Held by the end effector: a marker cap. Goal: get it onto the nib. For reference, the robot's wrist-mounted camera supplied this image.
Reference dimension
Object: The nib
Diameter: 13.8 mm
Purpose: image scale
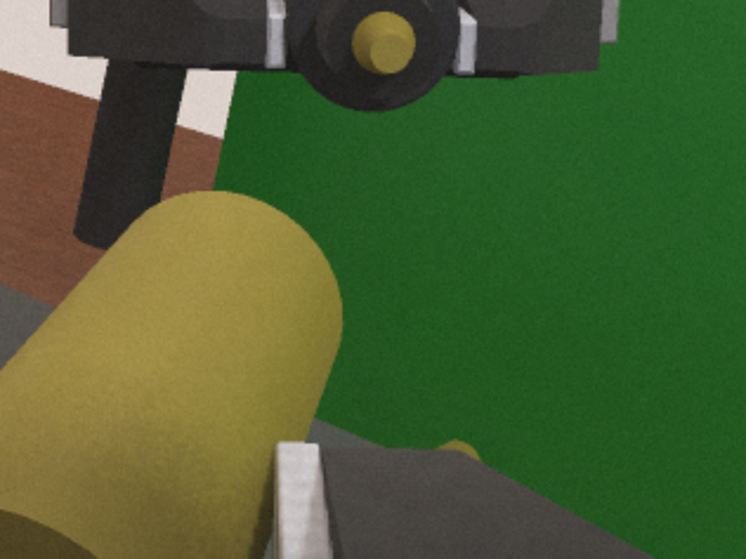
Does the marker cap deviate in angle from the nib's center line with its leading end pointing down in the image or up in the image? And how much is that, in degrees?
3 degrees up
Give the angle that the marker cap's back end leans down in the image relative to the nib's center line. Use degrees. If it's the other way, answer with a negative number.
3
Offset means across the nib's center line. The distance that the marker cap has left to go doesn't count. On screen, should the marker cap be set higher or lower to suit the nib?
higher
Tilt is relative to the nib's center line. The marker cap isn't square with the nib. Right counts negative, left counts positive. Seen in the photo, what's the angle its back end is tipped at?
14°
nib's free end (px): (390, 53)
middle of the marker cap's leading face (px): (223, 304)
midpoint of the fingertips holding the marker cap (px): (86, 489)
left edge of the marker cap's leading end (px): (108, 291)
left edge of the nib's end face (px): (370, 53)
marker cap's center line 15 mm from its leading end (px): (157, 414)
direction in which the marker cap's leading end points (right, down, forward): [0.24, -0.19, 0.95]
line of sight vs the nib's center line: 13 degrees
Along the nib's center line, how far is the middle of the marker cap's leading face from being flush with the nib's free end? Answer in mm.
Hard to tell when looking along the axis: roughly 34 to 48 mm. A side view would help.
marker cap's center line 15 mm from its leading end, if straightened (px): (219, 405)
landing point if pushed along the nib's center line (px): (229, 151)
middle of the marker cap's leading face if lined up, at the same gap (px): (460, 162)
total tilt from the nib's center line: 15 degrees
